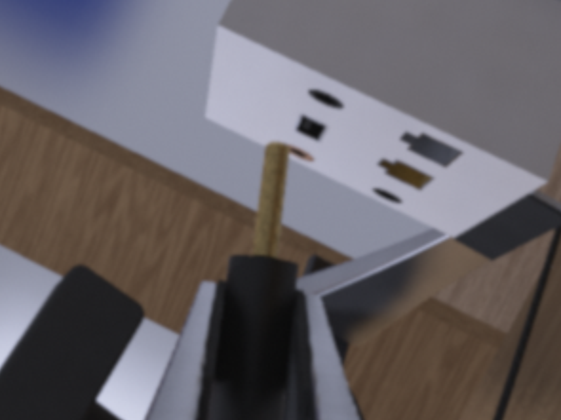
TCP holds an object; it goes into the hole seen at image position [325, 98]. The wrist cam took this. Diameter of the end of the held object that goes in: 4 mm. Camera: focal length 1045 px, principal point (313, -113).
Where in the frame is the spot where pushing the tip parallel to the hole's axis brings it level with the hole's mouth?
(310, 73)

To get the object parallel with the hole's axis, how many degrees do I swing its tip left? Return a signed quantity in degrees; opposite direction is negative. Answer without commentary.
-18

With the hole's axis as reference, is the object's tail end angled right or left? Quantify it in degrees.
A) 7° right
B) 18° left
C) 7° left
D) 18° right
D

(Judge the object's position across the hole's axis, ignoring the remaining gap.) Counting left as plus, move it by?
-4.1 mm

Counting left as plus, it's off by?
4.1 mm

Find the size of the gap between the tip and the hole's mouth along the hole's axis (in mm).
12.9 mm

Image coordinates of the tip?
(278, 143)

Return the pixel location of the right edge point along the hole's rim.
(338, 104)

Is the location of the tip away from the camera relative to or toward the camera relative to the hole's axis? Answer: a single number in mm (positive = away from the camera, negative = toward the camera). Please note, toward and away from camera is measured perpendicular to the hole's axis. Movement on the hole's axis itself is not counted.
-9.1

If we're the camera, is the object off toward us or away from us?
toward us

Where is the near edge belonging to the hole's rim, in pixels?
(327, 95)

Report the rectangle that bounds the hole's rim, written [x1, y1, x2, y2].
[313, 91, 338, 105]

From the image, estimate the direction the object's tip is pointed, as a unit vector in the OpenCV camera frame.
[0.11, -0.89, 0.44]

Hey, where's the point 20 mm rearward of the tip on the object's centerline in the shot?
(262, 274)

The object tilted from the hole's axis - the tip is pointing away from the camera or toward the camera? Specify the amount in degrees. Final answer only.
toward, 1°
